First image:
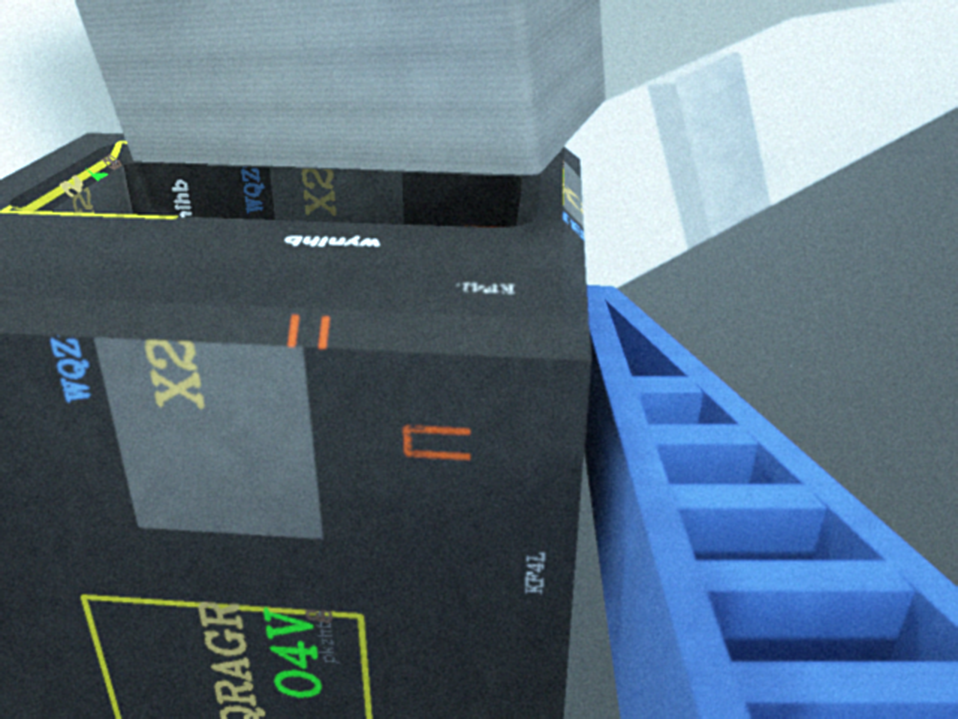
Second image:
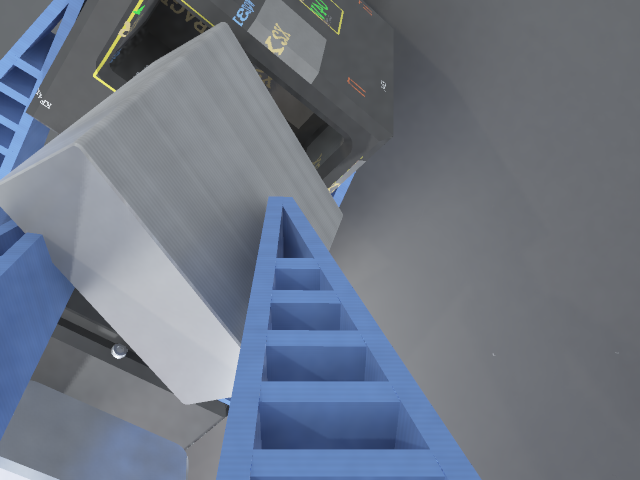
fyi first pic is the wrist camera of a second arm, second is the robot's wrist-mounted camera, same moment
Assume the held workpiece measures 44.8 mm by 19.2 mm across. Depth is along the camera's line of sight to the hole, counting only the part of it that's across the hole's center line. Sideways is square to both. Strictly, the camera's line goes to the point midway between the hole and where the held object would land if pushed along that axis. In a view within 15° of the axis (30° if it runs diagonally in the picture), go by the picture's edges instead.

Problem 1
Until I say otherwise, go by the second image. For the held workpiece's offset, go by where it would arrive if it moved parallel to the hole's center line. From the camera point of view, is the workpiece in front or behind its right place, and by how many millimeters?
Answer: Behind, 2.1 mm

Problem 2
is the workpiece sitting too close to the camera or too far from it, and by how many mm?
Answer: too far from the camera, 2.1 mm

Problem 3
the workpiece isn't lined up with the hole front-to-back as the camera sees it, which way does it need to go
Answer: forward, toward the camera

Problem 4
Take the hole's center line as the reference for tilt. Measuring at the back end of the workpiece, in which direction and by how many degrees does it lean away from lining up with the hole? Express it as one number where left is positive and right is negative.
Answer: +9°

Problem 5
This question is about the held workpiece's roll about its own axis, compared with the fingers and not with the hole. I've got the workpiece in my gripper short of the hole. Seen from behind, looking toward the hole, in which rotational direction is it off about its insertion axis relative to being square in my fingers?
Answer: Counter-clockwise

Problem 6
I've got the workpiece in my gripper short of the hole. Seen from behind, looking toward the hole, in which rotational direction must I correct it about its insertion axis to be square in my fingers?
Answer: Clockwise

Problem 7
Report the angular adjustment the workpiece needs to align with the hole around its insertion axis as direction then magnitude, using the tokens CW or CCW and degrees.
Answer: CCW 19

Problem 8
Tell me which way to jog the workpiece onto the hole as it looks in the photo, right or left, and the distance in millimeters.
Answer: Left, 7.2 millimeters

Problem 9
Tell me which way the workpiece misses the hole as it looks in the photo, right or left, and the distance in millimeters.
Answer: Right, 7.2 millimeters

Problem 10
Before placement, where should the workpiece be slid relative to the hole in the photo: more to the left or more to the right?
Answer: It should be slid more to the left.
